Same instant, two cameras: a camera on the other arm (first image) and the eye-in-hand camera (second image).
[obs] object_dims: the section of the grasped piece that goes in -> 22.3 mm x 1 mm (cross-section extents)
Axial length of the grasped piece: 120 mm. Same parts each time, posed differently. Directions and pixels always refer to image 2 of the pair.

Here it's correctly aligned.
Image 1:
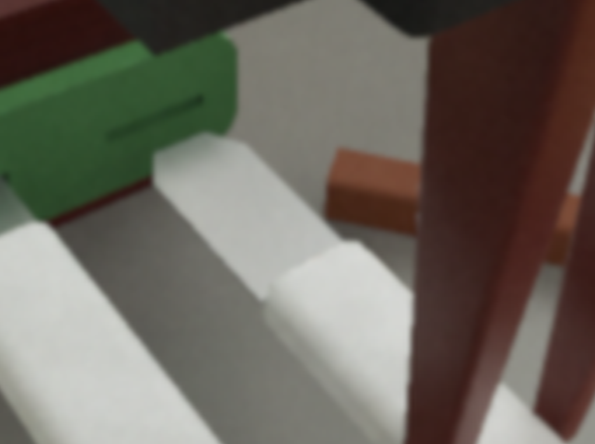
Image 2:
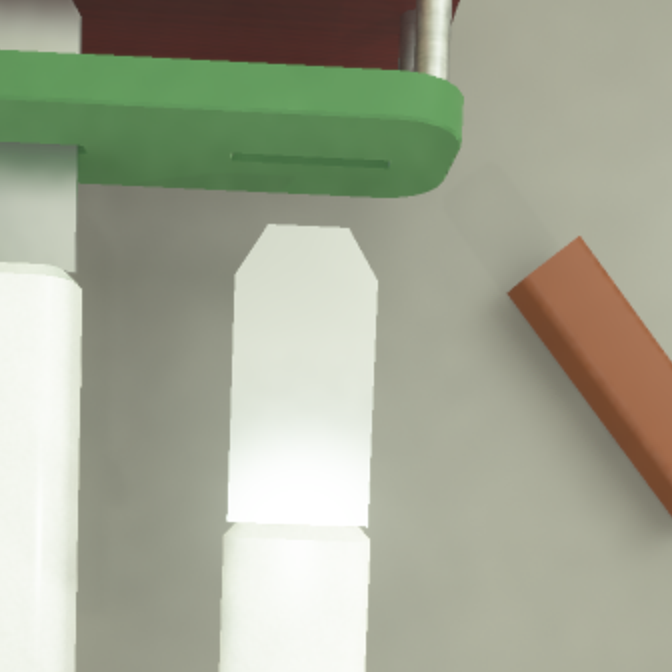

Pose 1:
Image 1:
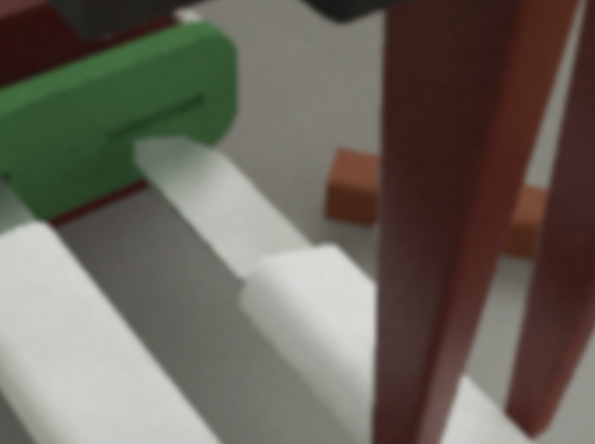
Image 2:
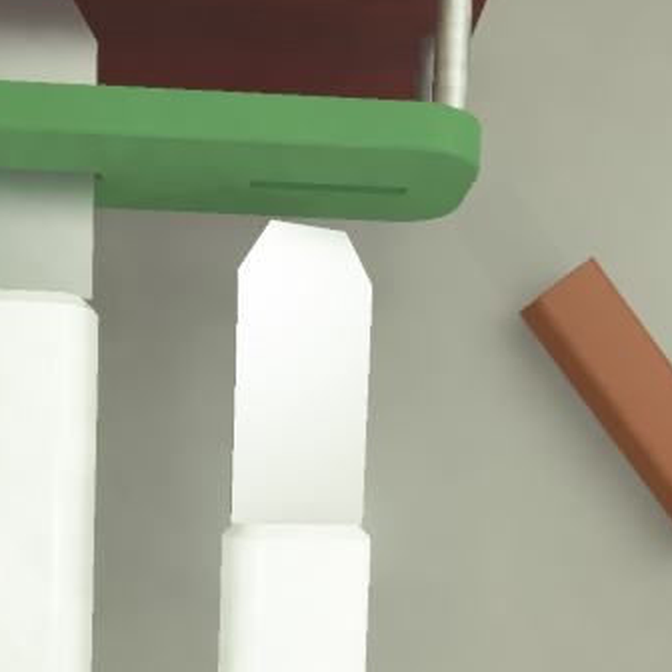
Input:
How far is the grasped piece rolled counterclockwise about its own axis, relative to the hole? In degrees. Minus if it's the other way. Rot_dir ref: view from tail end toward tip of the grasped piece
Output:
-21
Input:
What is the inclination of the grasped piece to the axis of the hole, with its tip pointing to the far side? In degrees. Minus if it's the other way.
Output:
0

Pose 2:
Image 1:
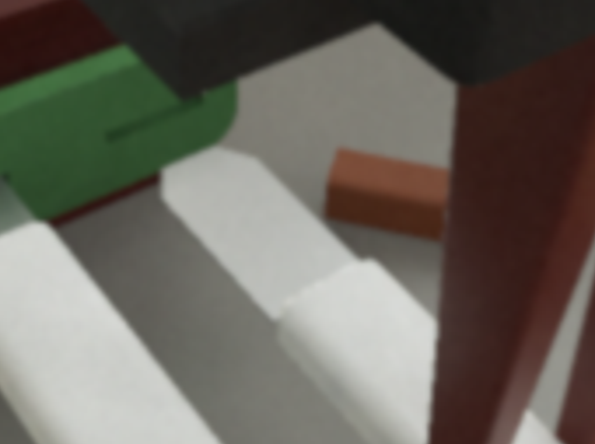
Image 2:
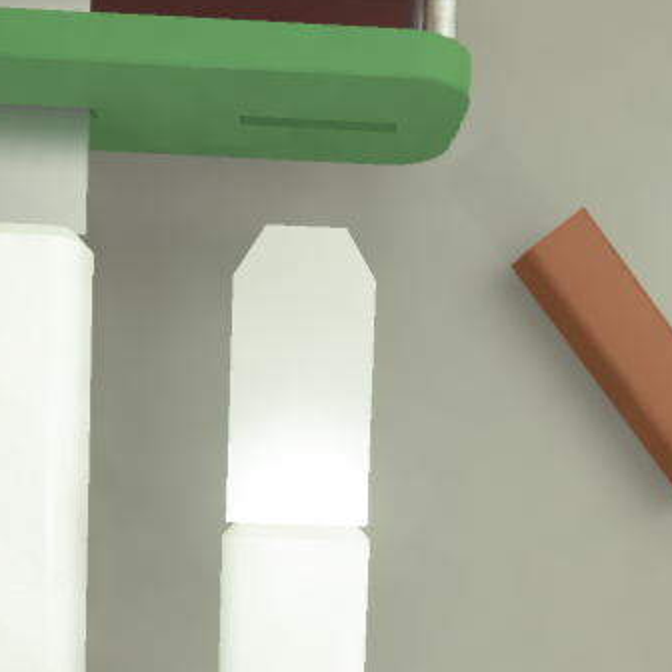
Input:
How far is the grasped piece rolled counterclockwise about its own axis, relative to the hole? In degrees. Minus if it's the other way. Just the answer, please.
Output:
0
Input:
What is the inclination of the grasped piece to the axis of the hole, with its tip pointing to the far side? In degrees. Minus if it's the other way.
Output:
0
